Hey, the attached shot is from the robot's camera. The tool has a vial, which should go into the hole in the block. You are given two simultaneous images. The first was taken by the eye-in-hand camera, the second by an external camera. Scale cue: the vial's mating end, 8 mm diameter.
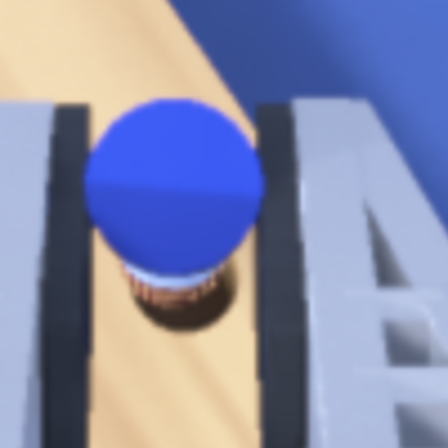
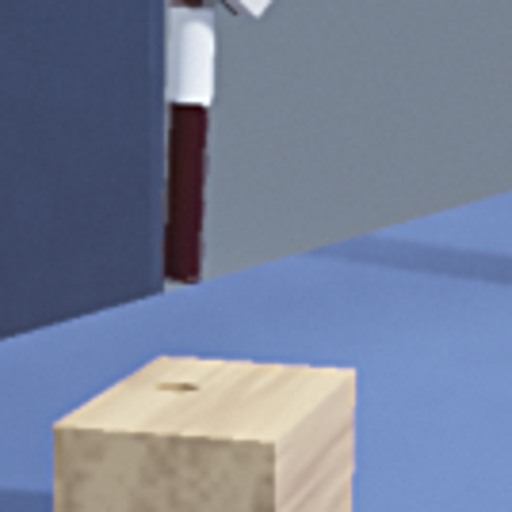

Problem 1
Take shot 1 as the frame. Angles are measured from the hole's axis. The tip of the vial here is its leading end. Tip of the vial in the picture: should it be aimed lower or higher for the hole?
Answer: lower
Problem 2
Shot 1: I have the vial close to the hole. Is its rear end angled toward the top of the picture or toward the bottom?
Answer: Bottom
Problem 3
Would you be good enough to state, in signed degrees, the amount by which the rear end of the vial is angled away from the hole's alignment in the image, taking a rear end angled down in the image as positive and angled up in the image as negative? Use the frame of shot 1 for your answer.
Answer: +3°
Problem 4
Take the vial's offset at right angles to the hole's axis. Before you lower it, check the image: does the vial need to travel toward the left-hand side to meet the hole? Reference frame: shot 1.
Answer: No
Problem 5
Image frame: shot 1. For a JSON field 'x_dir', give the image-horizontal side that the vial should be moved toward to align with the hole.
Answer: right
